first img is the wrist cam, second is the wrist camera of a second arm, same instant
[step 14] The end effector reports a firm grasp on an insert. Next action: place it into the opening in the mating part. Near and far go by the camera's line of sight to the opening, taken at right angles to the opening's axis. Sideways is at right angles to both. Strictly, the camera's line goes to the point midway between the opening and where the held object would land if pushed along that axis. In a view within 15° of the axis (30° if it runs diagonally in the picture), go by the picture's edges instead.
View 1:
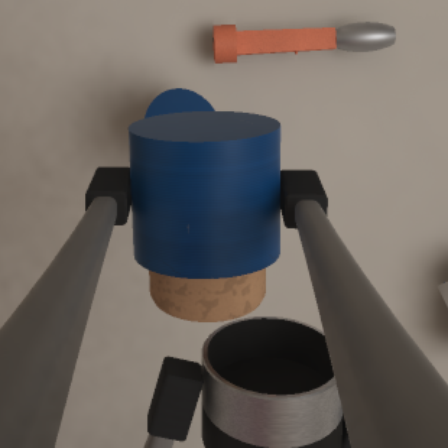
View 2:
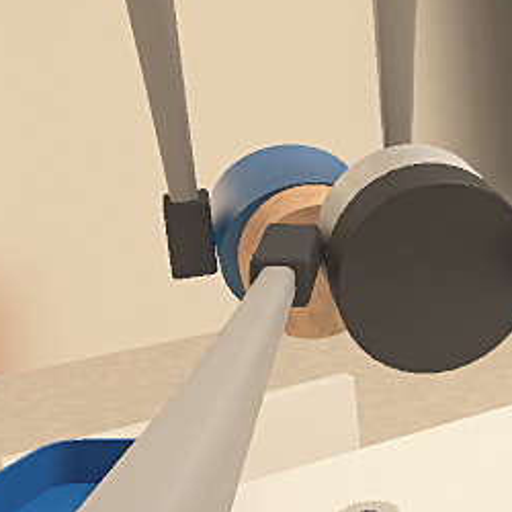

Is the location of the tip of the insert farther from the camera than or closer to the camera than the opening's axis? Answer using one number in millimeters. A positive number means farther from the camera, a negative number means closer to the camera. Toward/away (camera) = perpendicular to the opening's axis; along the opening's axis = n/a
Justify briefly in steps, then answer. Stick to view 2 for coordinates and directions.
View 2: tip at (319, 272), opening at (406, 232)
View 1: tip at (207, 294), opening at (272, 353)
Let g be the gap along the axis, d the offset away from view 2's camera, and s the offset to the right in view 2
s ≈ -18.9 mm
In view 2 it looks 3.4 mm out along the axis: 0.42 g - 0.9 d - 0.1 s = 3.4
In view 1 it looks 13.4 mm out along the axis: 0.84 g + 0.52 d - 0.15 s = 13.4
Solving: g = 10.6 mm, d = 3.3 mm
Answer: 3.3
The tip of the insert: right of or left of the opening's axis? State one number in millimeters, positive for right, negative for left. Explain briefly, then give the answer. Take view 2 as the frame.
Tip at (319, 272), opening at (406, 232)
Gap along the axis ≈ 10.5 mm
Pushed straight in, it lands at (327, 293)
Its miss has a component of 98.0 px left
Scale that way ≈ 5.2 px/mm
Offset = 98.0 / 5.2 = 18.8 mm
Answer: -18.8
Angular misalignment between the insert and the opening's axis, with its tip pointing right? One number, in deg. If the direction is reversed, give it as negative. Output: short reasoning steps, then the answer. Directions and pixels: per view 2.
Tip at (319, 272)
30 mm back along its center line: (296, 226)
If it were straight, that would be at (298, 222)
The difference has a component of 3.4 px left
At about 4.38 px/mm, that's 3.4 / 4.38 = 0.8 mm
Its back end leans asin(0.8 / 30) = 2° that way, so its tip points right
Answer: 2
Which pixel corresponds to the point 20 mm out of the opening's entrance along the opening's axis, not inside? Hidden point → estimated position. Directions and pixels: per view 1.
(274, 280)
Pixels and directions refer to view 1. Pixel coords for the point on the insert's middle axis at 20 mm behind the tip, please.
(206, 222)
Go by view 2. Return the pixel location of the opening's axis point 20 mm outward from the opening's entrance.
(383, 199)
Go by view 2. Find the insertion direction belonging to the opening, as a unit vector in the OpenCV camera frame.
[0.26, 0.24, -0.93]
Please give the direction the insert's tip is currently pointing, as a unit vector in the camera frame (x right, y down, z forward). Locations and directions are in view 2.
[0.28, 0.22, -0.94]
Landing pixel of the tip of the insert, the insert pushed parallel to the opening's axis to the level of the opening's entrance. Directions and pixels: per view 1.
(207, 329)
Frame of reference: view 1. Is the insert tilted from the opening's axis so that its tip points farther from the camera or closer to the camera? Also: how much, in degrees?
1° closer
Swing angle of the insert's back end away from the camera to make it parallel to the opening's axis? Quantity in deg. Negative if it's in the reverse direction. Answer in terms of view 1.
-1
